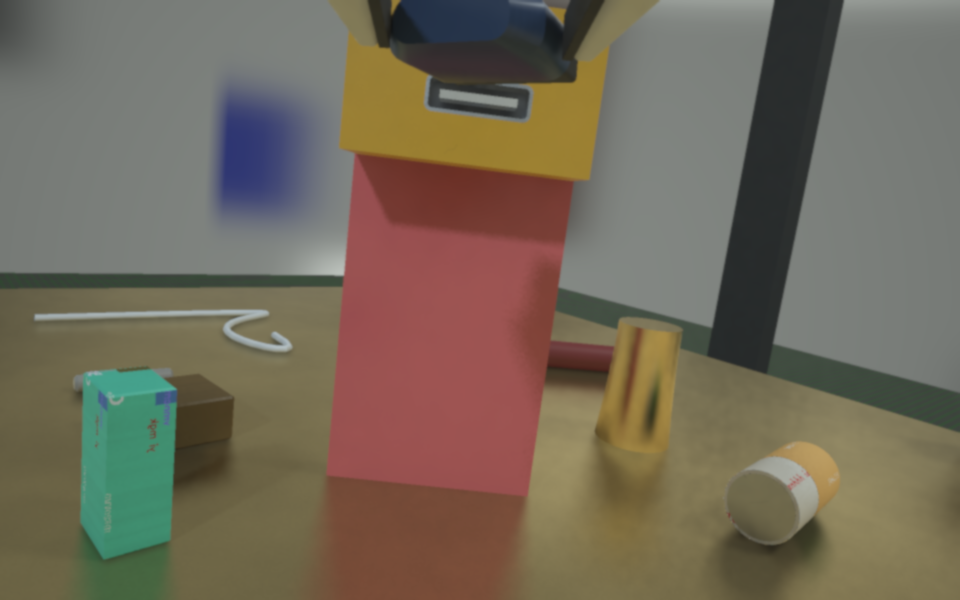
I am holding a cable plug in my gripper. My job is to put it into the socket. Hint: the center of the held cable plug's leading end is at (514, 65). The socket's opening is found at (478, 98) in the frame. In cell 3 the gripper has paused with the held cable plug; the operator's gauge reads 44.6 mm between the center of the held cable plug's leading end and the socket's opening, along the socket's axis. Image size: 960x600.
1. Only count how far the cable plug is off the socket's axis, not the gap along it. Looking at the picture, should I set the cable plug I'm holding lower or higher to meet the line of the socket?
lower

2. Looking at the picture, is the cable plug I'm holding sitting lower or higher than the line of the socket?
higher

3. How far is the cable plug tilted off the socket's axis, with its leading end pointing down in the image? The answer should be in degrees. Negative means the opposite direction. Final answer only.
+4

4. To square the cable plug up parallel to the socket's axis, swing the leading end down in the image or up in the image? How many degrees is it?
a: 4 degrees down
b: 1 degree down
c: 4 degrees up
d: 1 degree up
c

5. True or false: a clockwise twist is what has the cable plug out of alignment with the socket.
False

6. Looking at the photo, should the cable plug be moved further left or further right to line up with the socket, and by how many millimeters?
Further left, 7.0 mm

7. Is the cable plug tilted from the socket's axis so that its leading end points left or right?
right

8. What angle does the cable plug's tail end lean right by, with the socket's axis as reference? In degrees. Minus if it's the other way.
-24
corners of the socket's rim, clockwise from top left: (430, 76), (530, 89), (526, 119), (427, 106)
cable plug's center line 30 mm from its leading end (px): (459, 25)
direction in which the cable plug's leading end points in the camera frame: [0.38, -0.10, 0.92]
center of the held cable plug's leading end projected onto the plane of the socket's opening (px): (503, 94)
